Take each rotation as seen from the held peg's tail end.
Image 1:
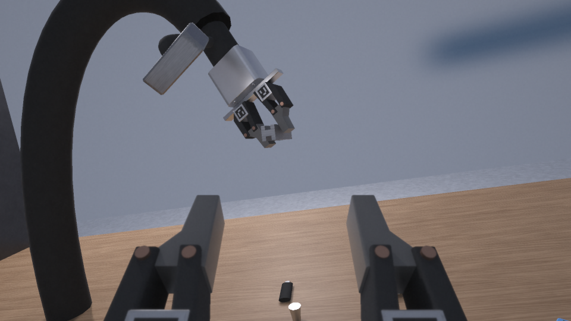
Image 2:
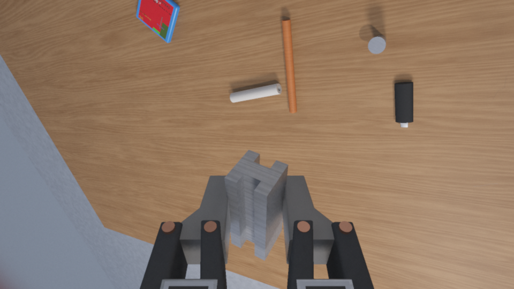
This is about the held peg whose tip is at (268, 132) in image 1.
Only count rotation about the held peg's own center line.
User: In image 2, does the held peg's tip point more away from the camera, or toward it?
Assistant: toward
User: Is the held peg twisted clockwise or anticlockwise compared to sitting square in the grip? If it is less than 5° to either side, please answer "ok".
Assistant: anticlockwise
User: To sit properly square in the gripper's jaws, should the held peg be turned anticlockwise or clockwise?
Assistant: clockwise
